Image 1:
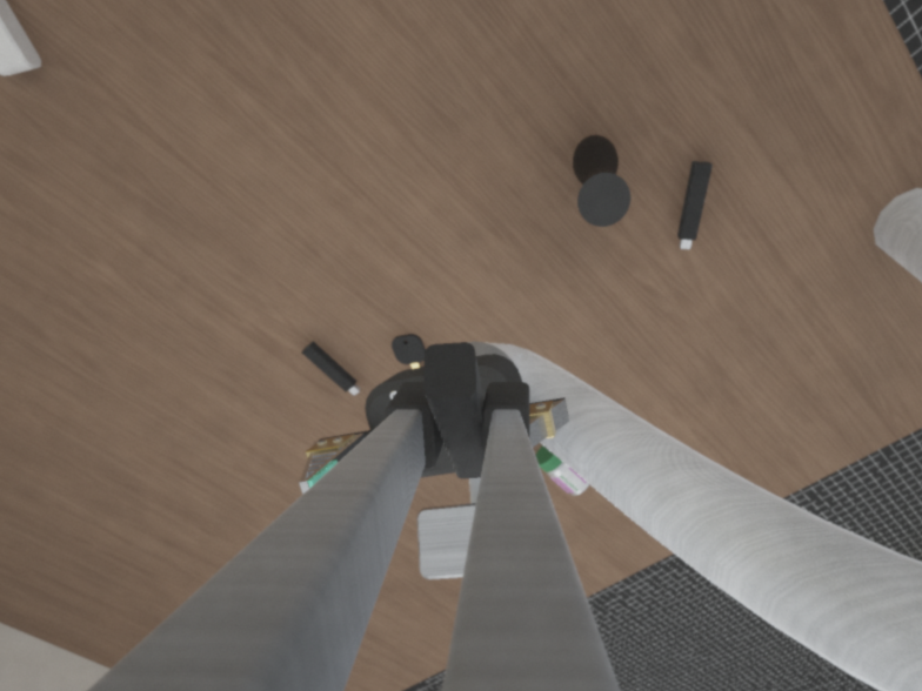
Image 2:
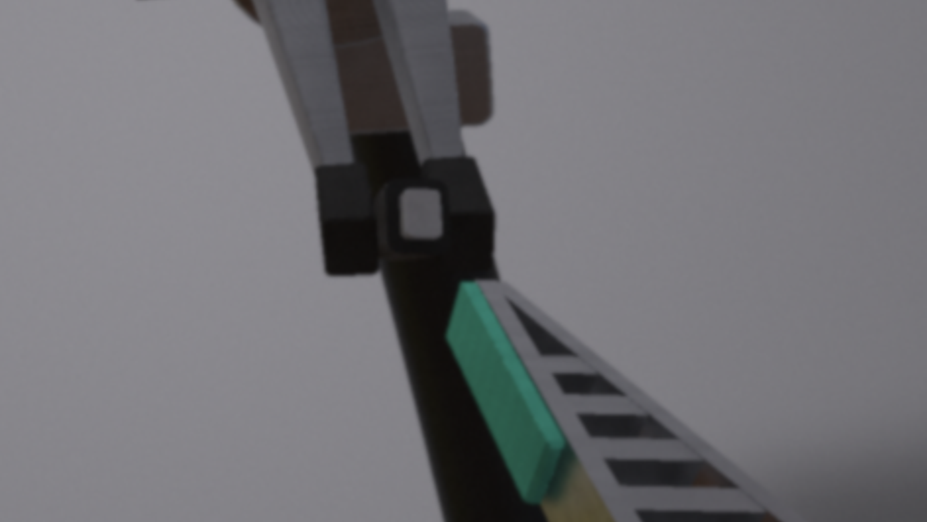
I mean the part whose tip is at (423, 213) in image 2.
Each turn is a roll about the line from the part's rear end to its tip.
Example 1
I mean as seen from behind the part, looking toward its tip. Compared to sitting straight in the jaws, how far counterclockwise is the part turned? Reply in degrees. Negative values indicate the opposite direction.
4
